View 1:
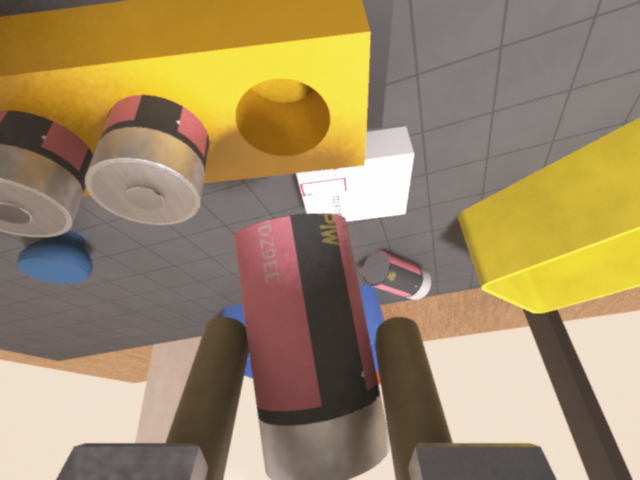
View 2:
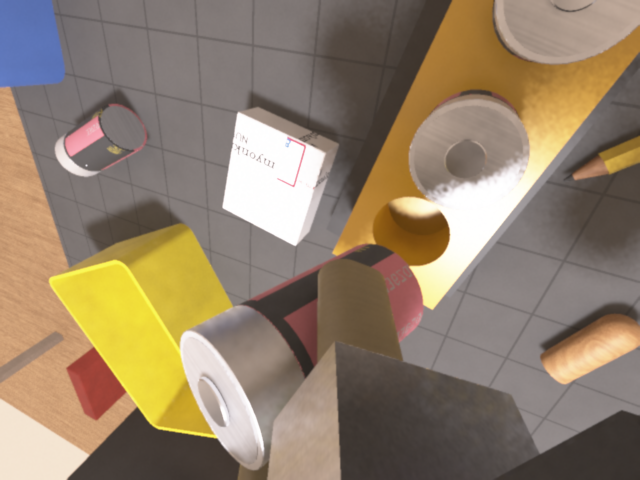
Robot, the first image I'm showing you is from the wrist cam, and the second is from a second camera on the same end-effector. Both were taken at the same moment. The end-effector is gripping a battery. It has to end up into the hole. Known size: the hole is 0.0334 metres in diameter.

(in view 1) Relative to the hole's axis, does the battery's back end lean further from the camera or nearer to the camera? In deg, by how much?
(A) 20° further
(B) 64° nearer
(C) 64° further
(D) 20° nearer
A
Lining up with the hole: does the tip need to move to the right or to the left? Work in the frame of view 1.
left
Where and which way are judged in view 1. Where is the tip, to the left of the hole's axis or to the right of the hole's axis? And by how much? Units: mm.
right, 2 mm
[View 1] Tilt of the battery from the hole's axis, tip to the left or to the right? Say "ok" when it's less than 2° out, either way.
left
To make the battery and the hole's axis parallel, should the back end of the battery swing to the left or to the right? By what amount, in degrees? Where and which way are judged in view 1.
left, 8°
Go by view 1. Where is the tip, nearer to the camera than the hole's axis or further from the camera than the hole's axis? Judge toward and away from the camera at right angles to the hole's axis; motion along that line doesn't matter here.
further
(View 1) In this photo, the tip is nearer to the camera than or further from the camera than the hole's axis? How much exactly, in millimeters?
further, 2 mm
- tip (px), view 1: (290, 229)
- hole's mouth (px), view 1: (283, 121)
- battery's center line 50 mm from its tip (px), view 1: (320, 409)
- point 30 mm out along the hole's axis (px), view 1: (284, 187)
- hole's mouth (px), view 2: (409, 233)
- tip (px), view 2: (379, 289)
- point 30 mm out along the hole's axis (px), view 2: (395, 268)
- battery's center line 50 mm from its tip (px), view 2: (257, 372)
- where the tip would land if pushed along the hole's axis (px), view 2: (403, 233)
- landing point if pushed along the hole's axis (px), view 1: (288, 126)
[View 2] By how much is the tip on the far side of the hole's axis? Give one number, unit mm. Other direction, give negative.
1
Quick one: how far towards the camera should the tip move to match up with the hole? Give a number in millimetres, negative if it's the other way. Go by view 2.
1
